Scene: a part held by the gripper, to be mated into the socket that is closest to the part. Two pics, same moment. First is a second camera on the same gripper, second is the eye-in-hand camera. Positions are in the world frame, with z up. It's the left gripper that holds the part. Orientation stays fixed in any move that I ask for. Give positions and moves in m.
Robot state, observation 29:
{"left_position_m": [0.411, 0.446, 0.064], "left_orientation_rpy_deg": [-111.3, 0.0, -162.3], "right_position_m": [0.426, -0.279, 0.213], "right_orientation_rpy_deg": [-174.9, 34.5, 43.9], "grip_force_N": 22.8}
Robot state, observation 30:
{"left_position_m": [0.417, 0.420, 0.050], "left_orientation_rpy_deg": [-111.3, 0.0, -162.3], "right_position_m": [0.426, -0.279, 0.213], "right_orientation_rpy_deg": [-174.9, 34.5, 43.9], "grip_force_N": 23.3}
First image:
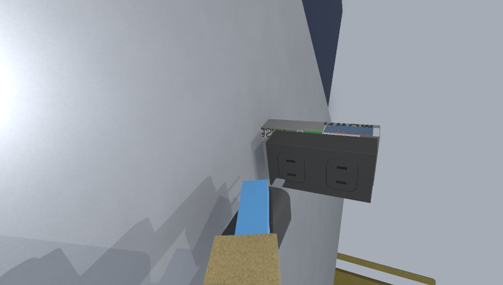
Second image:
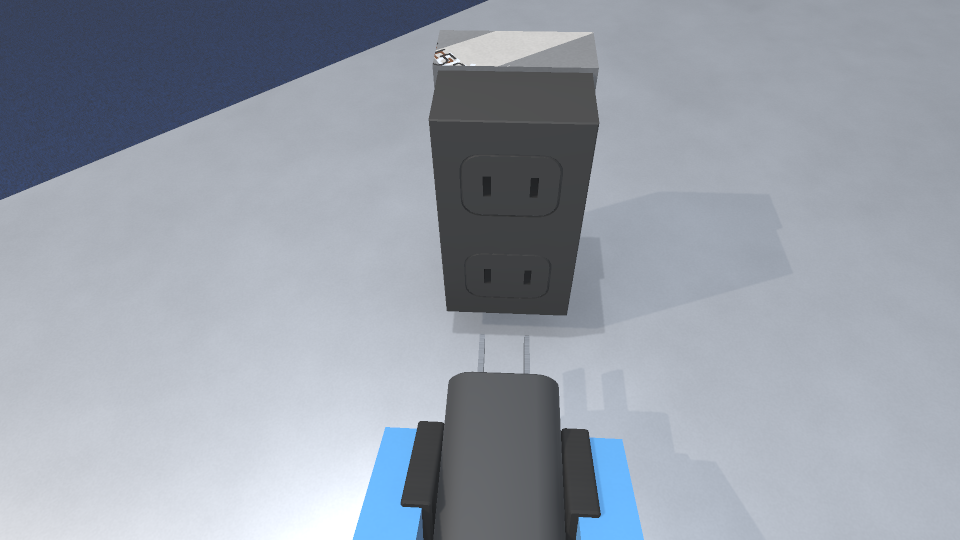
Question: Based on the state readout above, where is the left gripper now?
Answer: [0.417, 0.420, 0.050]
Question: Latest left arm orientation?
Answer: [-111.3, 0.0, -162.3]
